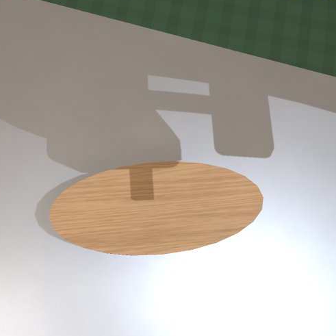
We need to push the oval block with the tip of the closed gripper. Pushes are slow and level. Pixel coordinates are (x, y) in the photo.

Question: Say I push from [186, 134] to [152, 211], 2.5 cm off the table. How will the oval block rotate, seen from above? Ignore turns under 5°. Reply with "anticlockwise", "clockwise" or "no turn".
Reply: no turn
